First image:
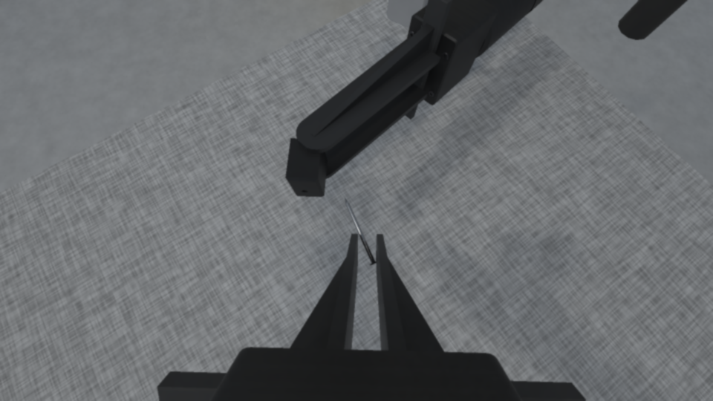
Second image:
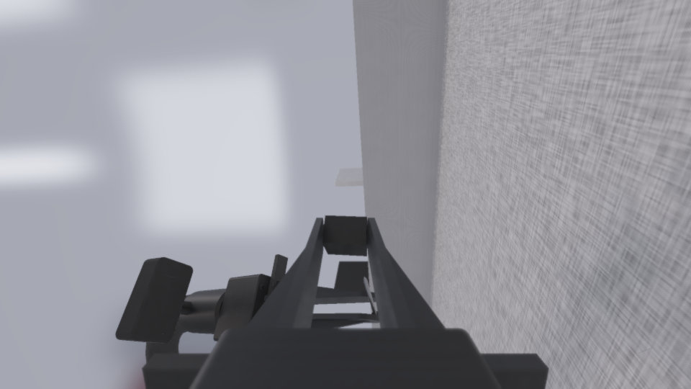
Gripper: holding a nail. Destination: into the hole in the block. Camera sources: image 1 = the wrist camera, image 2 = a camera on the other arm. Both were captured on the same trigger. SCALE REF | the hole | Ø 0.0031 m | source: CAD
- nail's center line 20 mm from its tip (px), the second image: (369, 295)
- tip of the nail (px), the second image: (364, 276)
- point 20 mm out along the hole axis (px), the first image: (301, 223)
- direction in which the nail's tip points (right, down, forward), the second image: [-0.22, -0.80, -0.55]

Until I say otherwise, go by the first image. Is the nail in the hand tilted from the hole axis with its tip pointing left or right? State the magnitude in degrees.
left, 27°

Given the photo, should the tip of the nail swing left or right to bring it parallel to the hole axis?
right
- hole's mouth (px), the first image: (304, 191)
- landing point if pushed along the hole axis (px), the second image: (364, 276)
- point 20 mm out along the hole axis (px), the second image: (354, 250)
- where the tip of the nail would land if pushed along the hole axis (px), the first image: (344, 197)

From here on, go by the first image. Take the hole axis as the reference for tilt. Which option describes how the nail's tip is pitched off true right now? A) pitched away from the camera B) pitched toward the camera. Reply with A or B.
B
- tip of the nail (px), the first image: (344, 198)

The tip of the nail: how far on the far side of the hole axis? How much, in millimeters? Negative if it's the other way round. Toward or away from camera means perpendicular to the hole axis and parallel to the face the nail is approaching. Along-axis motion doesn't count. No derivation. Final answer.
5.1
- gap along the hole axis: 0.2 mm
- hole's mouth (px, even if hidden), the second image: (352, 241)
